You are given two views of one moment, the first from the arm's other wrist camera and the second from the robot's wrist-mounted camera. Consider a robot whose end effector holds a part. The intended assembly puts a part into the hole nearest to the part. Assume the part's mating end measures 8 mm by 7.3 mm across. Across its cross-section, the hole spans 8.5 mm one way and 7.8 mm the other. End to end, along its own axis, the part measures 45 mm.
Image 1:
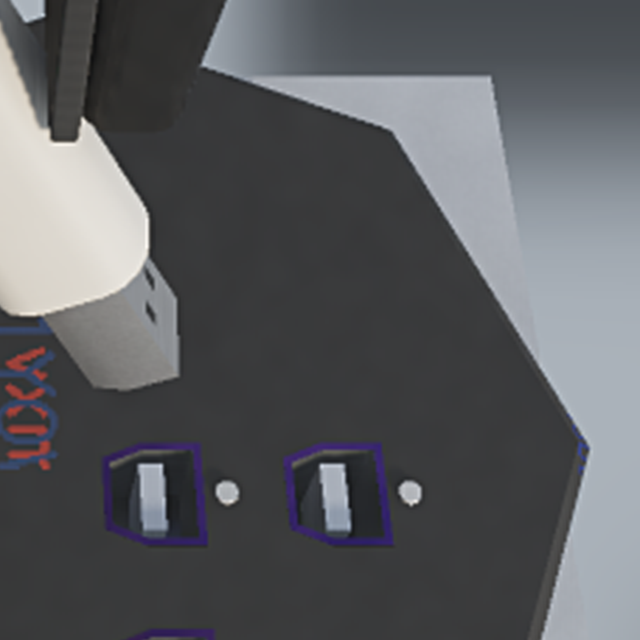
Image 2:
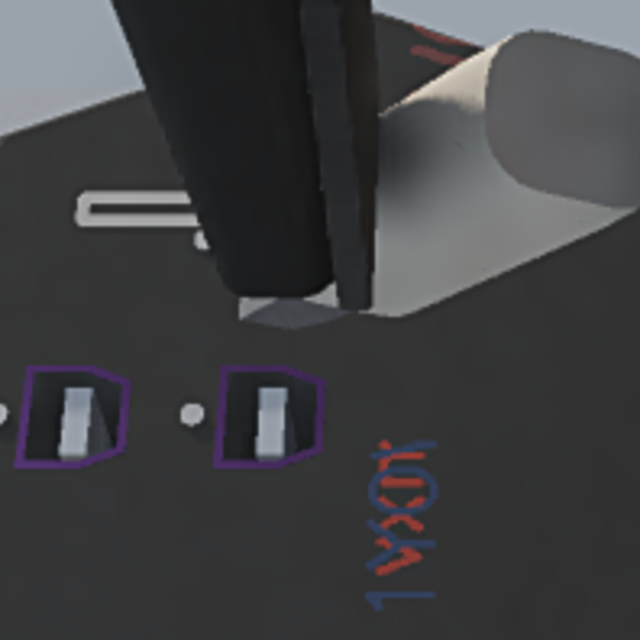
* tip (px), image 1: (136, 350)
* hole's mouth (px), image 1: (153, 493)
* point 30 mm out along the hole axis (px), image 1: (191, 361)
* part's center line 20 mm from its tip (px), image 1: (27, 193)
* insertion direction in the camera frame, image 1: [0.00, 0.52, 0.86]
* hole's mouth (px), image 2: (270, 416)
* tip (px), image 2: (288, 276)
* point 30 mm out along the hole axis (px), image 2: (233, 234)
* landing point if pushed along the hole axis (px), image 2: (315, 438)
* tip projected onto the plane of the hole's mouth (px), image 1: (109, 471)
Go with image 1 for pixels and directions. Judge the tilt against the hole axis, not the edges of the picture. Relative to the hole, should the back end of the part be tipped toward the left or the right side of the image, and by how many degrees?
Toward the right side, 31.4 degrees
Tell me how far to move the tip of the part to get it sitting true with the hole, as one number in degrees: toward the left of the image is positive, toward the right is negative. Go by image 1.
31.4°
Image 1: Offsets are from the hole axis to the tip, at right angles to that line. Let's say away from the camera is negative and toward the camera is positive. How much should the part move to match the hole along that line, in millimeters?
+1 mm
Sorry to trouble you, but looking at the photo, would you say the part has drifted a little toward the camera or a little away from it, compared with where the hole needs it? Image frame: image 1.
away
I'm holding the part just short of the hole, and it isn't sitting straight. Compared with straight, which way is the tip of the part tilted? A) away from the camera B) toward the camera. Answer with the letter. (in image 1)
B
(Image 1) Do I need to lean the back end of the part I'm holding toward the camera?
Yes.
